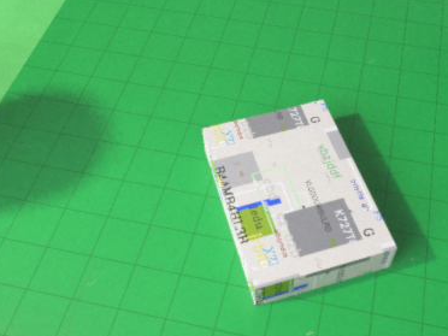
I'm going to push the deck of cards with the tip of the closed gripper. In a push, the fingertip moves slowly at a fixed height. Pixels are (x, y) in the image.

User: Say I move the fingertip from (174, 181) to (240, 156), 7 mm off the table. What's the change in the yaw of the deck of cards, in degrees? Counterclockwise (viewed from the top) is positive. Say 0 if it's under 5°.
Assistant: -20

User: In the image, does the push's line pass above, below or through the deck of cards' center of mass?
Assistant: Above it

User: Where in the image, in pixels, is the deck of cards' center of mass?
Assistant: (292, 194)

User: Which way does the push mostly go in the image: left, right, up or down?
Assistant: right
